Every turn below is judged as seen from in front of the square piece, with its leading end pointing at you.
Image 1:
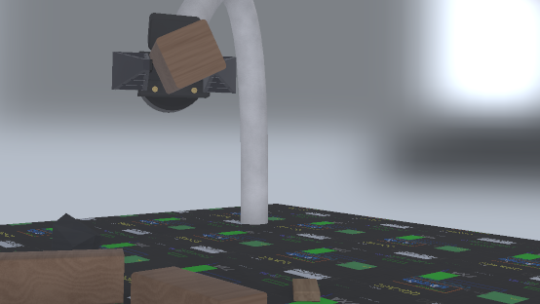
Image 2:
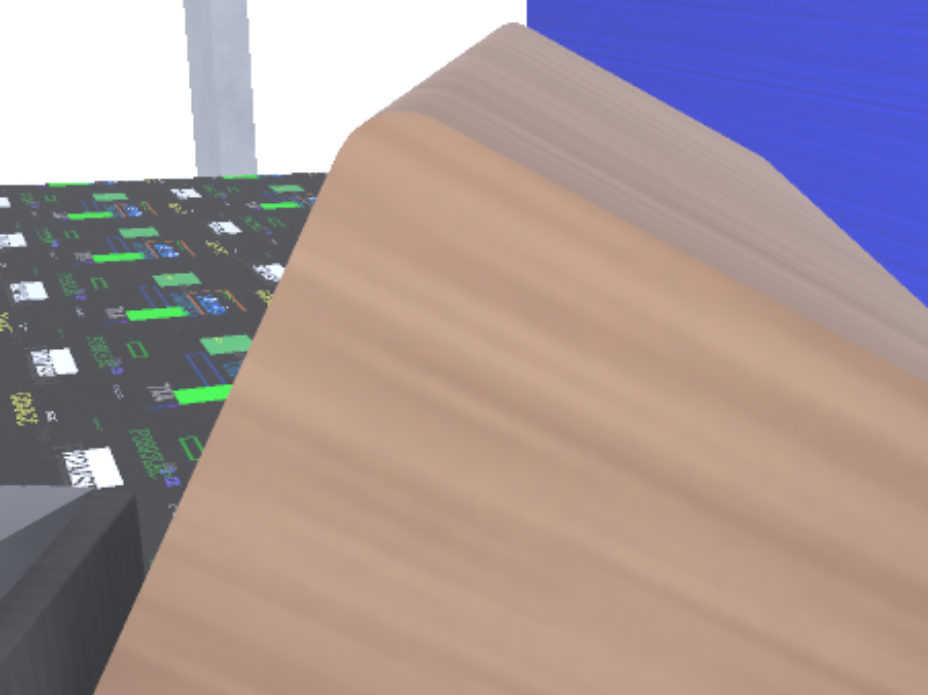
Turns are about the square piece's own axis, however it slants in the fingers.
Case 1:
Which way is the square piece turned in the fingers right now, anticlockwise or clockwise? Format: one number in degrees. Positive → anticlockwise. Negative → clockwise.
26
